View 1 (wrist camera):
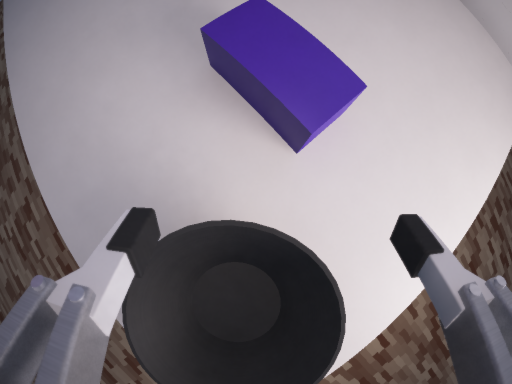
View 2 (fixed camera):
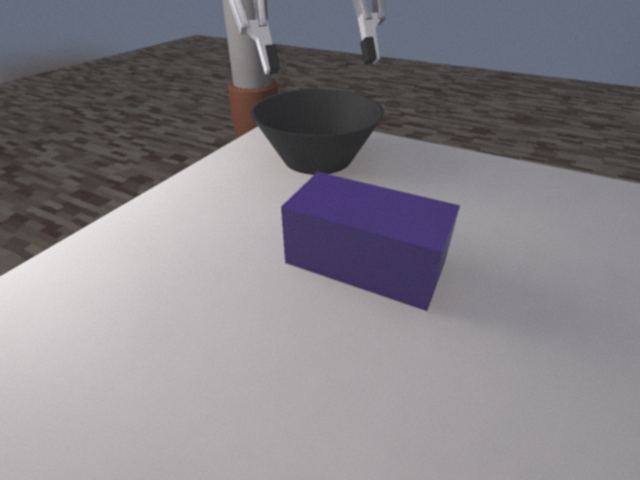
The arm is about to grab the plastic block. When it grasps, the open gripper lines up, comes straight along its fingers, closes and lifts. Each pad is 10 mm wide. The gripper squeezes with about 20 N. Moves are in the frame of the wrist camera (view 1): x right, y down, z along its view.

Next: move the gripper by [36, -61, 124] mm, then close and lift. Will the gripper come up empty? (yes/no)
yes

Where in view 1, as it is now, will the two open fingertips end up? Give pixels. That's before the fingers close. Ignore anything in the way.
[258, 133] and [353, 139]

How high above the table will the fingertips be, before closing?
16 mm

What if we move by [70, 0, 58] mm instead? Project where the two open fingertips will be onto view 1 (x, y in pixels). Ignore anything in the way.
[317, 210] and [431, 211]

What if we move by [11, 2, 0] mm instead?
[188, 228] and [415, 229]

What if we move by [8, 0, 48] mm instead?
[207, 212] and [361, 215]

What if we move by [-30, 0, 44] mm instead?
[139, 211] and [297, 217]
